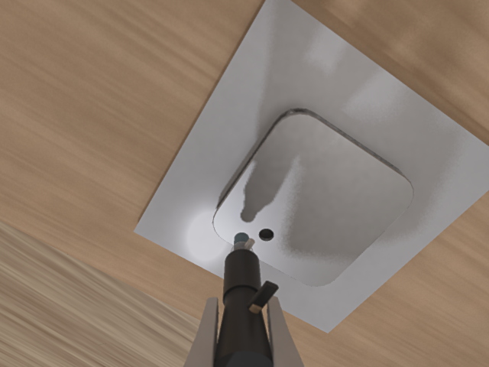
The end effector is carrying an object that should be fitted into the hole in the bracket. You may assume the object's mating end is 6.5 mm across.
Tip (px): x=241, y=238
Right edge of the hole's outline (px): x=274, y=235
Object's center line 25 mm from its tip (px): x=242, y=279
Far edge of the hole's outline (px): x=265, y=241
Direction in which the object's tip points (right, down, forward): [-0.02, -0.44, 0.90]
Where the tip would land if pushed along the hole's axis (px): x=243, y=227
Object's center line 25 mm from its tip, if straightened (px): x=236, y=279
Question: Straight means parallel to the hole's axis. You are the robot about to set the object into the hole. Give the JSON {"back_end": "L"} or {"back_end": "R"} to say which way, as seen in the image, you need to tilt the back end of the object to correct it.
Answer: {"back_end": "L"}
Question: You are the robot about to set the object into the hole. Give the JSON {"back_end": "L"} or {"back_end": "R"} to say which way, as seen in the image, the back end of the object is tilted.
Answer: {"back_end": "R"}
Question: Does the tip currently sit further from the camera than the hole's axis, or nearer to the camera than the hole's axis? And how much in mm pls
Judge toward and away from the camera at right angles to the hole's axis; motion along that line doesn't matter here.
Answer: 2.8 mm nearer
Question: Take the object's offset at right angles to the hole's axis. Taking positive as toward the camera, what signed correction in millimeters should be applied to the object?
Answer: -2.8 mm
